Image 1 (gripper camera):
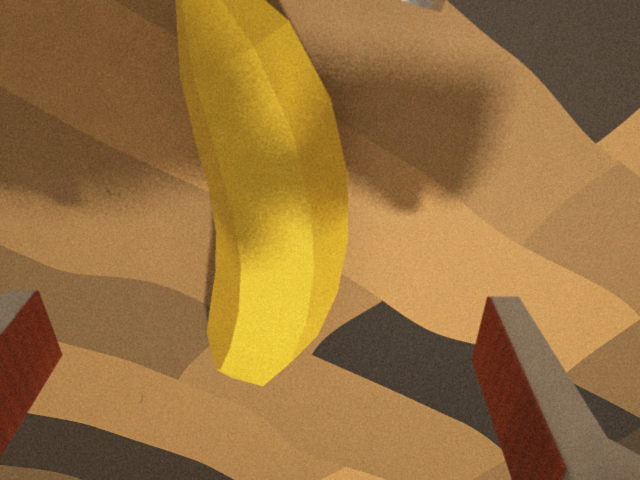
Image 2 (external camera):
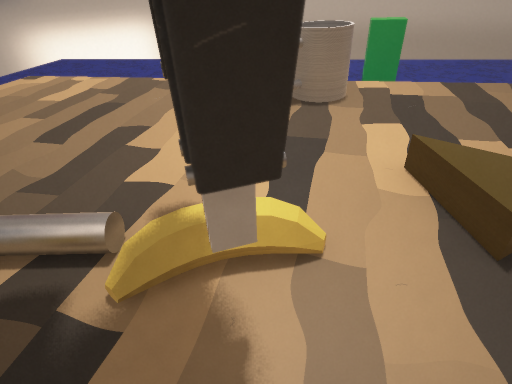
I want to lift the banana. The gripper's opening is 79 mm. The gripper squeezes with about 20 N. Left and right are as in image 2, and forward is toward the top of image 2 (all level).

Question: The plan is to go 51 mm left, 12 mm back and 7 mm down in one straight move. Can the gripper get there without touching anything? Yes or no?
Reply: Yes
